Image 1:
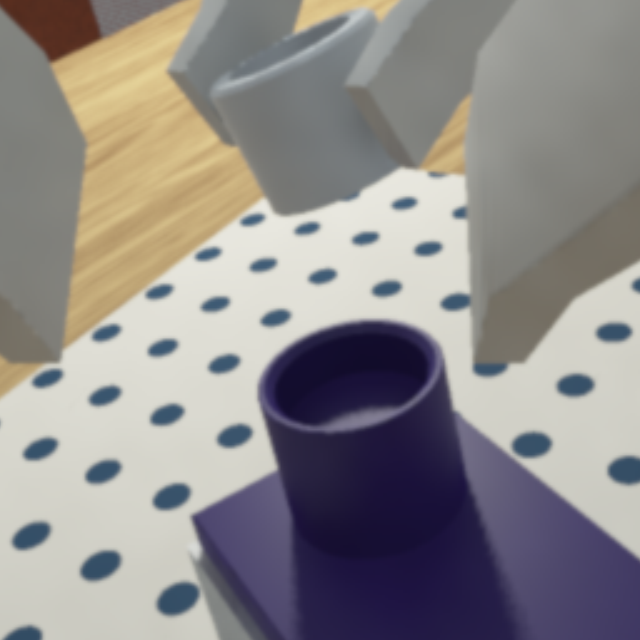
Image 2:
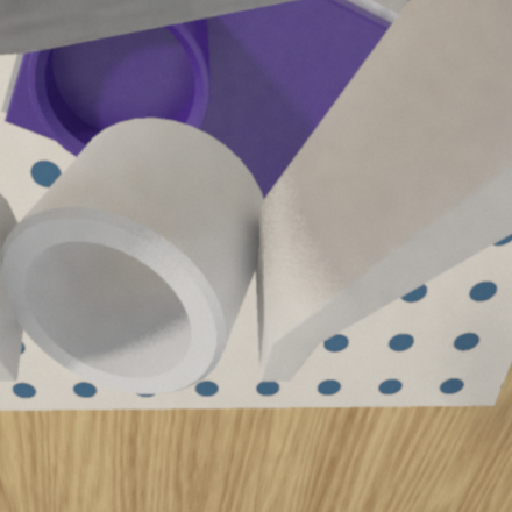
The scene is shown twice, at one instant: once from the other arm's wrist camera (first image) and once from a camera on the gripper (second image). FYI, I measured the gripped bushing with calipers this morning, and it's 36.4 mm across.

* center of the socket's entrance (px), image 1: [349, 371]
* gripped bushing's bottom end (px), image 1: [351, 169]
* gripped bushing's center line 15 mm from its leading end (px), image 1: [318, 104]
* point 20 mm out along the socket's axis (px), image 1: [332, 298]
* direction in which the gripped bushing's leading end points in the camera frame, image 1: [0.44, 0.85, 0.28]
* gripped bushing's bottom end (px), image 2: [168, 213]
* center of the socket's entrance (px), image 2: [119, 91]
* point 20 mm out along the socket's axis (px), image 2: [111, 127]
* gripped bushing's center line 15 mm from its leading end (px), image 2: [137, 263]
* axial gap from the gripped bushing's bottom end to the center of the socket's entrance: 54.3 mm
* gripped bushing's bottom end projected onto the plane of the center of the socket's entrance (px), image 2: [176, 91]
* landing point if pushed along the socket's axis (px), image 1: [398, 384]
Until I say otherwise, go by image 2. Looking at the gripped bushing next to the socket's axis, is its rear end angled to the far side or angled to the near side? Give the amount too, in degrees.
6° to the far side
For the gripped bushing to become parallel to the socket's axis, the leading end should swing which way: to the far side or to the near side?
far side
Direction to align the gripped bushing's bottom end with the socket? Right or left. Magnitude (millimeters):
13.4 mm left
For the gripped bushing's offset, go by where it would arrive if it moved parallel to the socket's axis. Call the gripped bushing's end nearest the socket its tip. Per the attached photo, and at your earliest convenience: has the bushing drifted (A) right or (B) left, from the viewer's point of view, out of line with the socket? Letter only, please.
A
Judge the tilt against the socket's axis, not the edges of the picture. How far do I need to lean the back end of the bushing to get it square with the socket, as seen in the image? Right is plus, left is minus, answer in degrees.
17°
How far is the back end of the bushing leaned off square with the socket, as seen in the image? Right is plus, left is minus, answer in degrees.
-17°
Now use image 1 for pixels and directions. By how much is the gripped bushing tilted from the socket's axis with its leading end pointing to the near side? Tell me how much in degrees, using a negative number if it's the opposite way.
10
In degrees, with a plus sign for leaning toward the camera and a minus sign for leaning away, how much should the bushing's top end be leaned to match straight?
+10°
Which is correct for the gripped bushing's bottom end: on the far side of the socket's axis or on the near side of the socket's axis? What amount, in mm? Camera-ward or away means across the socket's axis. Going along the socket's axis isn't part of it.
9.2 mm to the near side
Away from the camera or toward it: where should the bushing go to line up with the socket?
Away from it
